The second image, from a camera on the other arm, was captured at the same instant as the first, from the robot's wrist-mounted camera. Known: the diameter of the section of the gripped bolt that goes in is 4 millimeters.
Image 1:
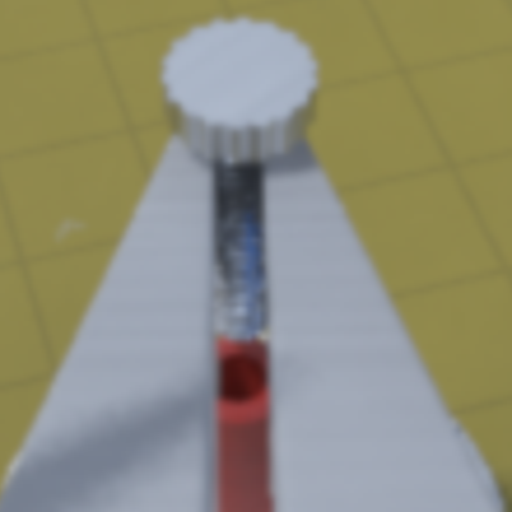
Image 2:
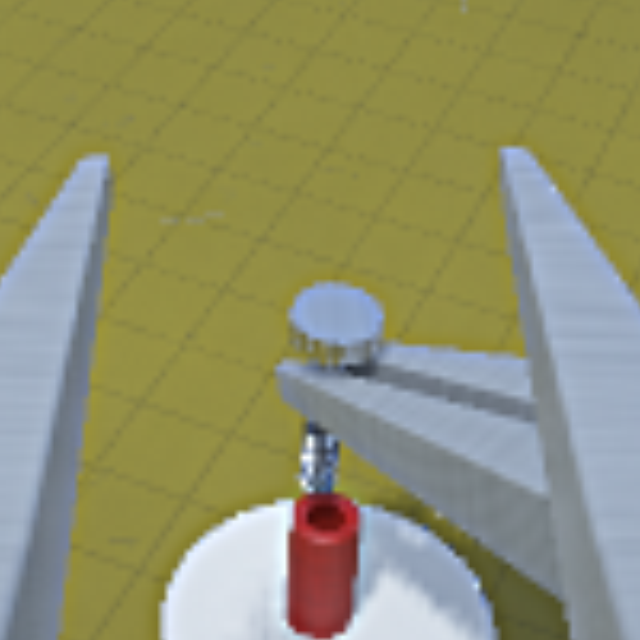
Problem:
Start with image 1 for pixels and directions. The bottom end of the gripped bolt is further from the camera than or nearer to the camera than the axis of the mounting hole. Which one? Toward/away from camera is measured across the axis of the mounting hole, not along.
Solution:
Further
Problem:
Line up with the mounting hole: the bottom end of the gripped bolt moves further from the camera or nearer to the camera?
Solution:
Nearer
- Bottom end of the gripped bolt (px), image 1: (239, 320)
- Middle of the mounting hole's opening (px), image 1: (237, 374)
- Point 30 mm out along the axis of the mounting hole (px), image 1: (226, 45)
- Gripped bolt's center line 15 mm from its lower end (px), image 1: (239, 166)
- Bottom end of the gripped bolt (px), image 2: (316, 481)
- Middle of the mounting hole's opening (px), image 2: (326, 513)
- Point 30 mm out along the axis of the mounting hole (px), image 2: (343, 296)
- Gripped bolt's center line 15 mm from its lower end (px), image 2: (329, 375)
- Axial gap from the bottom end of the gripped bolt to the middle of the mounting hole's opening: 3 mm
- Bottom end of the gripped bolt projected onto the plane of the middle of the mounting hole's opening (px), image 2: (315, 504)
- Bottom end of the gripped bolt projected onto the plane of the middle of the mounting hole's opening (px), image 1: (240, 354)
